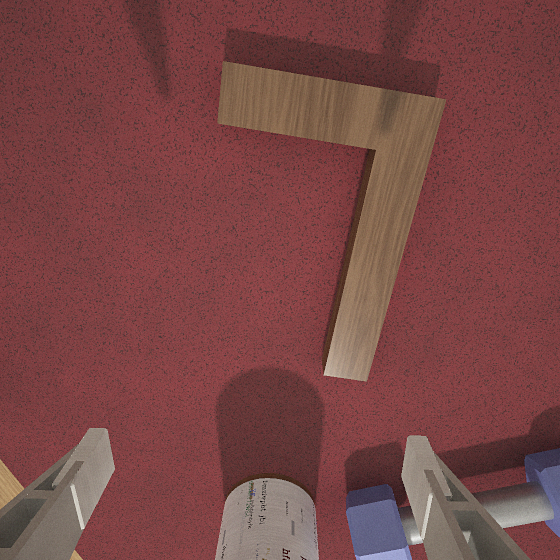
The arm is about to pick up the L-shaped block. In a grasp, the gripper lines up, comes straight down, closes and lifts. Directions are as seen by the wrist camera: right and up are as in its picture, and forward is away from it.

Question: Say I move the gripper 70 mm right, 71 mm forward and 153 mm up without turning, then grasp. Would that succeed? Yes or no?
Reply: No
